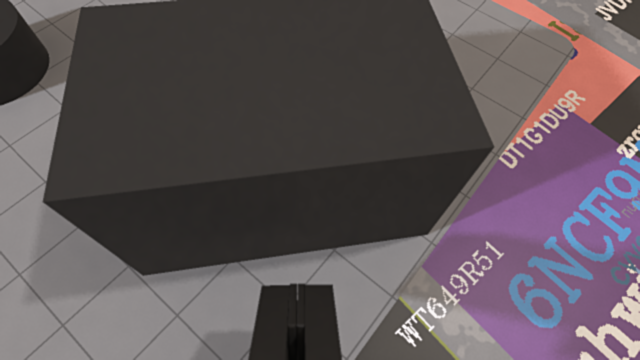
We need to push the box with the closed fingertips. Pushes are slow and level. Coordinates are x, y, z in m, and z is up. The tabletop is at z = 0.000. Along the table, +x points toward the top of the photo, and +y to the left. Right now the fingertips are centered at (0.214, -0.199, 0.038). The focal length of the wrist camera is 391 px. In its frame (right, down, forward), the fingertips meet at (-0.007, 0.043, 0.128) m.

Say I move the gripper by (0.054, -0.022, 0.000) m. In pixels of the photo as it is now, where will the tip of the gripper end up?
(357, 169)

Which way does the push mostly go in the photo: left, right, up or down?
up

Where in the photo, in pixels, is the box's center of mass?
(276, 135)

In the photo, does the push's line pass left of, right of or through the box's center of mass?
Right of it

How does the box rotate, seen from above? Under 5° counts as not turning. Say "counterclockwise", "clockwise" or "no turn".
counterclockwise
